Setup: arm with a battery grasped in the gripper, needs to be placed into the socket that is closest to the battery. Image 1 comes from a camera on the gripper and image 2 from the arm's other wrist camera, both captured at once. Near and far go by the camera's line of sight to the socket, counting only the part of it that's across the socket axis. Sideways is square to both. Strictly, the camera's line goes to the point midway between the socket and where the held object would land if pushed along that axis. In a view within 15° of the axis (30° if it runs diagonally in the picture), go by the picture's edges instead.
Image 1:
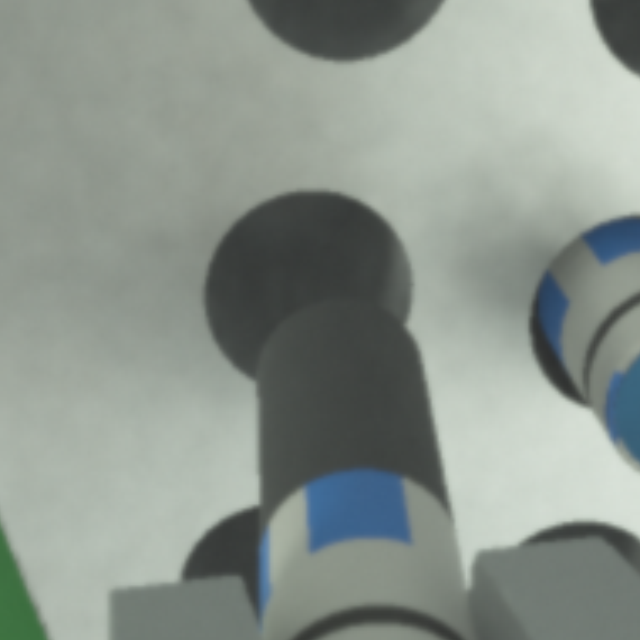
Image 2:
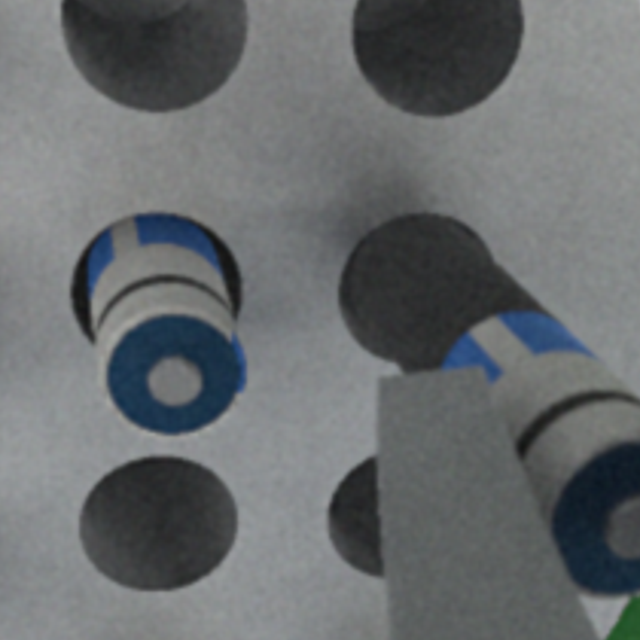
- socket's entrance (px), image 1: [308, 294]
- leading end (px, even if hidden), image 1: [339, 375]
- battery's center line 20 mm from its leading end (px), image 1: [355, 525]
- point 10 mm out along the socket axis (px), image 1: [325, 347]
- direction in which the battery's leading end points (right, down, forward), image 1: [0.01, -0.56, 0.83]
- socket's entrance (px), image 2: [418, 290]
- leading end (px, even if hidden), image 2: [414, 276]
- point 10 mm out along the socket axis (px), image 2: [446, 339]
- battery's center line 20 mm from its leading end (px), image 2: [494, 366]
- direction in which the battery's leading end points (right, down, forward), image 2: [-0.30, -0.42, 0.86]
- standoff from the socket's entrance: 5 mm
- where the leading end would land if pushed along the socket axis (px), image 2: [400, 252]
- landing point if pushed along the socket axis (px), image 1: [330, 346]

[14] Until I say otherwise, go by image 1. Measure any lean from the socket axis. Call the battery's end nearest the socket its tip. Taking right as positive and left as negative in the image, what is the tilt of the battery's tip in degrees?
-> 5°

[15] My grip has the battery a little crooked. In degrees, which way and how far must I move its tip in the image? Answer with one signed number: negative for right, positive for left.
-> 5°

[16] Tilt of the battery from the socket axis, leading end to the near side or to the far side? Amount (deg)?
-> 2° to the near side

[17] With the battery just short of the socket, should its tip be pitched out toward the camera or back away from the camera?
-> Back away from the camera

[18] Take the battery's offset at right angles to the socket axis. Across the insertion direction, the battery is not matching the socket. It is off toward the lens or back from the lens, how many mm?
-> Back from the lens, 4 mm.

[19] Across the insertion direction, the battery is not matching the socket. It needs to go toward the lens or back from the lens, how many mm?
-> Toward the lens, 4 mm.
